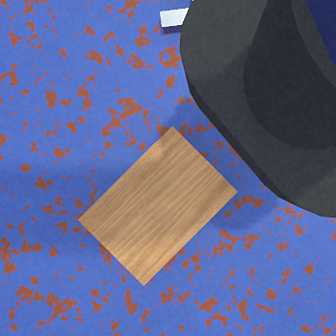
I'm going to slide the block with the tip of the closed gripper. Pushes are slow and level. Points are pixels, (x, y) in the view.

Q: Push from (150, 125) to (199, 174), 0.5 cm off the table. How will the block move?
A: It slides, and turns clockwise by about 40° (seen from above).
